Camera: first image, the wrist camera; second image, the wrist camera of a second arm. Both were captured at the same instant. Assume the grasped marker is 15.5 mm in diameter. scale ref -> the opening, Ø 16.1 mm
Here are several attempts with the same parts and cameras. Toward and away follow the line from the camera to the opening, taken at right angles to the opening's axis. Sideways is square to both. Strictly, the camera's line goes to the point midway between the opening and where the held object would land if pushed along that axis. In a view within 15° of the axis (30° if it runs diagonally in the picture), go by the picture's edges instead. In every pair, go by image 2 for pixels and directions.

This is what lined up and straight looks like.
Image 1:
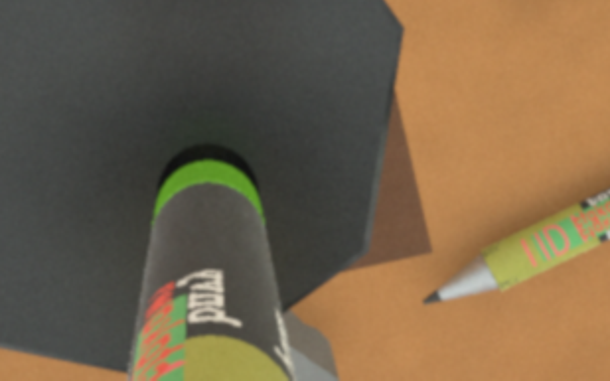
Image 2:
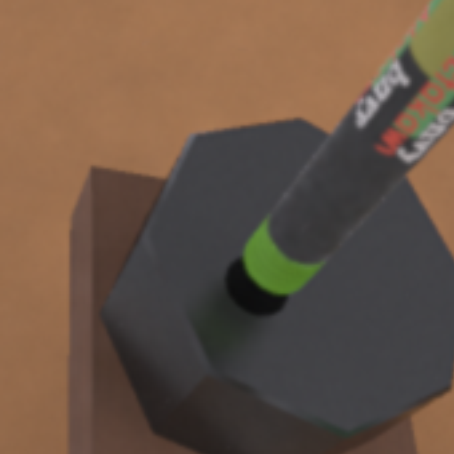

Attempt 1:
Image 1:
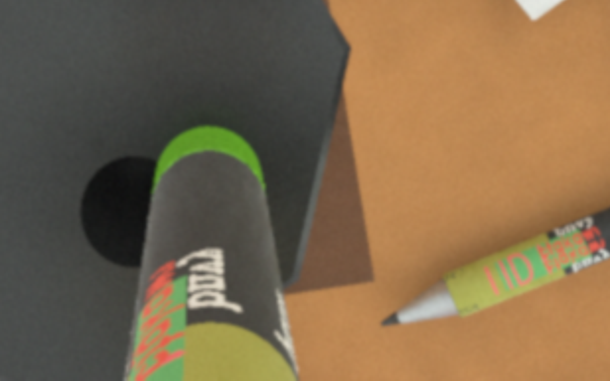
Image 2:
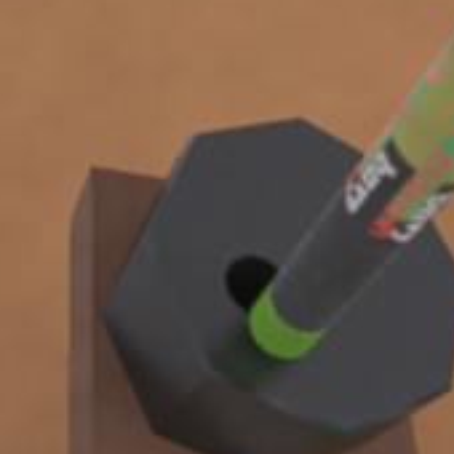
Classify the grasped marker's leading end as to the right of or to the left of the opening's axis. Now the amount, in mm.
11 mm right
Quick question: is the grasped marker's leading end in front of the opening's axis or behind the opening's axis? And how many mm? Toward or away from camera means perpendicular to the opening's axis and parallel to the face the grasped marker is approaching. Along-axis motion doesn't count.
6 mm in front
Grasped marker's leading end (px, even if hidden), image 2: (280, 328)

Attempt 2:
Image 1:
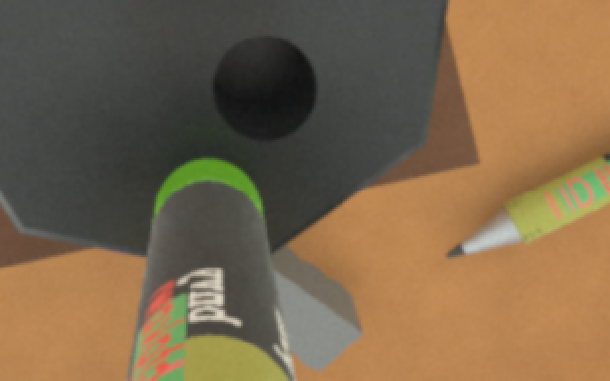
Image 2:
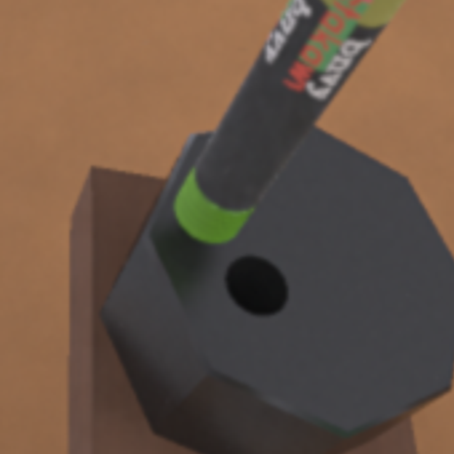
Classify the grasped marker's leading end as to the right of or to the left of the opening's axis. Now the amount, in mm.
19 mm left
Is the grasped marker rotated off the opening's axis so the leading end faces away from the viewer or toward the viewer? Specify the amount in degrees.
0°
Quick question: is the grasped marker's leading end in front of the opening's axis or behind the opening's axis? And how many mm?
2 mm behind
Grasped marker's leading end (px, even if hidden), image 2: (206, 215)

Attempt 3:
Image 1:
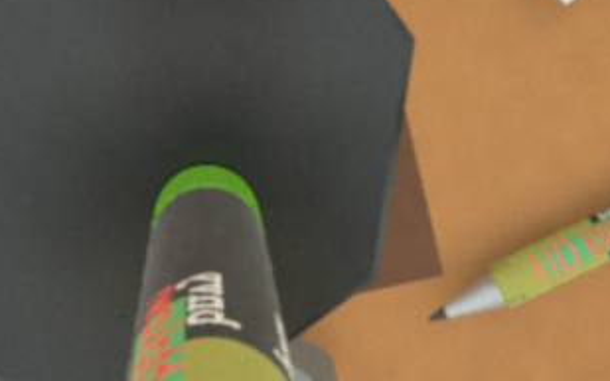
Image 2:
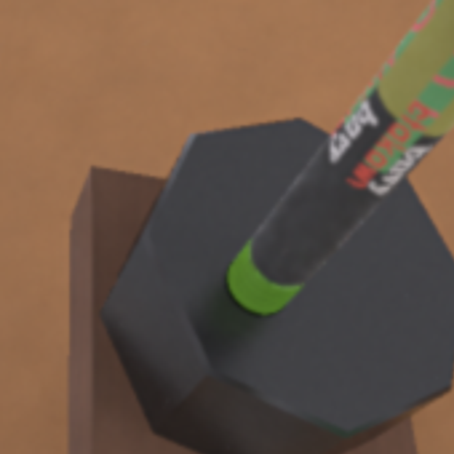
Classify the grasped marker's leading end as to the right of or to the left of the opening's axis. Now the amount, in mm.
0 mm
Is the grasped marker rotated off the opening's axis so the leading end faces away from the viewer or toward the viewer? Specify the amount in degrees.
0°
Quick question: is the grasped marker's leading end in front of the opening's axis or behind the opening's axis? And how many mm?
0 mm
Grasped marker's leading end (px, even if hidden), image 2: (257, 285)
